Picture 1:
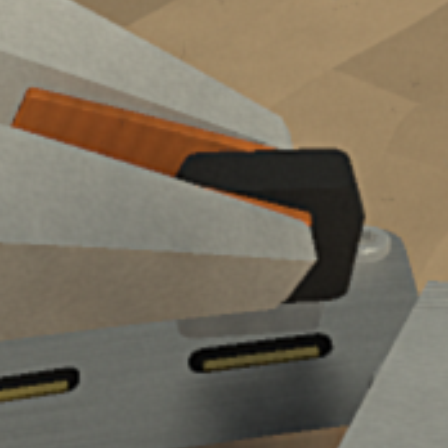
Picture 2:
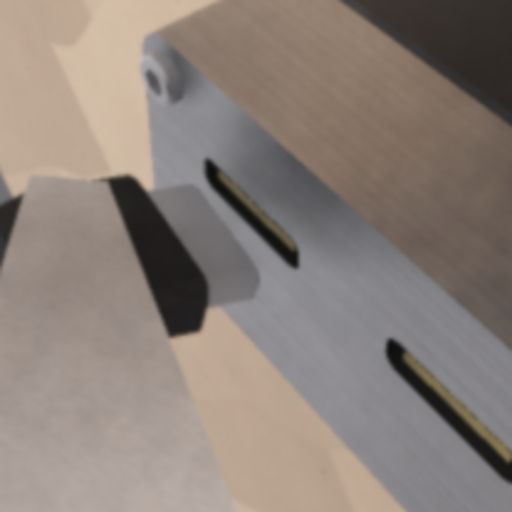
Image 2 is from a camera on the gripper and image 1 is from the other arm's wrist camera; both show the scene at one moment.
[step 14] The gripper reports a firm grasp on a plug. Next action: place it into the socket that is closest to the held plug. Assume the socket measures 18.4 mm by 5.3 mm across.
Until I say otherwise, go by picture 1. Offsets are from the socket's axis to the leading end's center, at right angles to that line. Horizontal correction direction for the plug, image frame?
right
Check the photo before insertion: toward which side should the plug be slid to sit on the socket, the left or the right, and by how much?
The right, 1 mm
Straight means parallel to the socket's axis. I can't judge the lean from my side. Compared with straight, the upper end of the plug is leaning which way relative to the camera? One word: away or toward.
toward
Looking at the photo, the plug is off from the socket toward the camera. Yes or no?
No
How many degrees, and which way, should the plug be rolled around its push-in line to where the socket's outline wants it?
4° clockwise.
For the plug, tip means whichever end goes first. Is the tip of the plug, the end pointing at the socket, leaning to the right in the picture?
No
